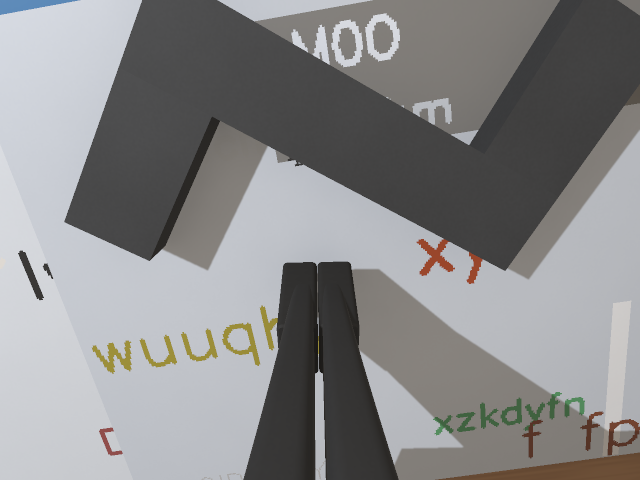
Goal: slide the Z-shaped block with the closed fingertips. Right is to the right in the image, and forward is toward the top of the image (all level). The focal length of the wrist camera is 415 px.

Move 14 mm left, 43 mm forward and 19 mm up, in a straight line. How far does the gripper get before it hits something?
All the way

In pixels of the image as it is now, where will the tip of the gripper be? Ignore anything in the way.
(255, 140)
